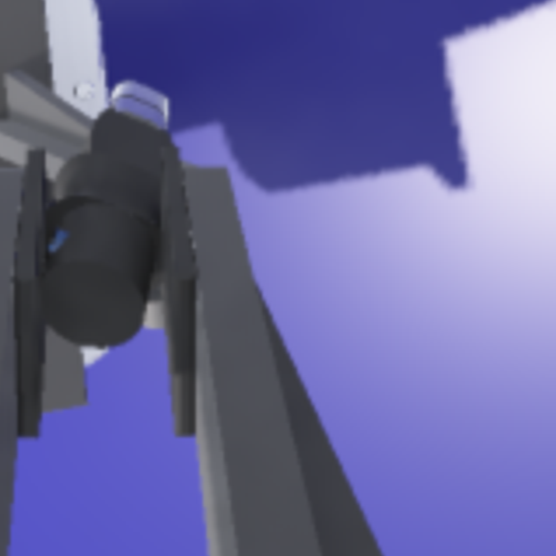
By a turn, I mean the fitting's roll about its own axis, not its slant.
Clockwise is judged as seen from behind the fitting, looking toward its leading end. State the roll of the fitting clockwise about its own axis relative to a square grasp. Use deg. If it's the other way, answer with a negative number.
23

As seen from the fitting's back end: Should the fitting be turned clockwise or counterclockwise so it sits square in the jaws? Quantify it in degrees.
23° counterclockwise

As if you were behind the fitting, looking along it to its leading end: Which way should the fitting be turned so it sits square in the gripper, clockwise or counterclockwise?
Counterclockwise

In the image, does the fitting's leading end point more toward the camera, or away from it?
Away

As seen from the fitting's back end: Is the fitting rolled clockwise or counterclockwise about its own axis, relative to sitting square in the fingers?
Clockwise
